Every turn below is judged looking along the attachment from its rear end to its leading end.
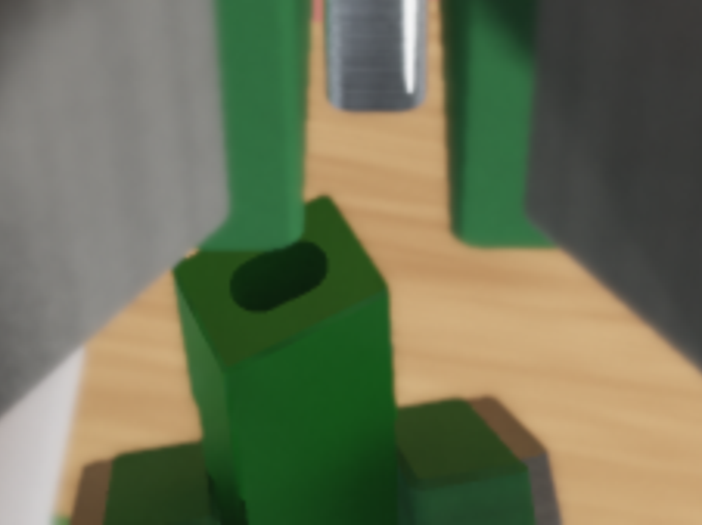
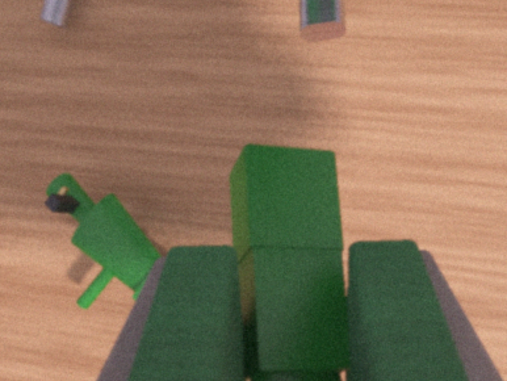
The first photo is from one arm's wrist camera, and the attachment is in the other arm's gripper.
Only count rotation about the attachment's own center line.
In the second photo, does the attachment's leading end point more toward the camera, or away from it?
Away
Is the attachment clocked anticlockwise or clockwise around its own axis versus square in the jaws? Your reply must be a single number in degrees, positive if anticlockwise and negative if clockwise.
-18
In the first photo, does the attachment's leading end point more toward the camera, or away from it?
Toward
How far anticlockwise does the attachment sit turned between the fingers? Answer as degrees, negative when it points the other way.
-18
